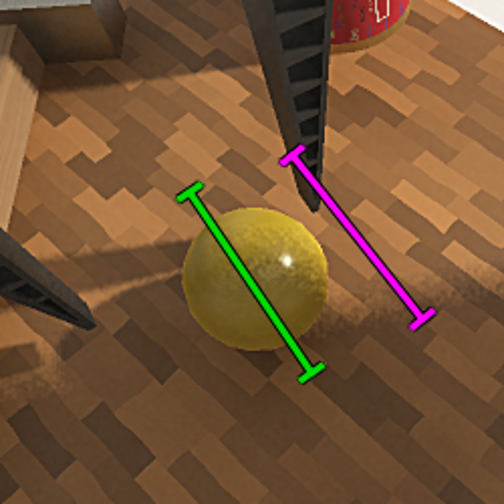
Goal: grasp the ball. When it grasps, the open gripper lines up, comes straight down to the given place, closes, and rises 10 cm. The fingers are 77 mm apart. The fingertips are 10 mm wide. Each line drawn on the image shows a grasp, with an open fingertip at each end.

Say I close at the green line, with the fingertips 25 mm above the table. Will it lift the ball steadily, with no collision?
Yes
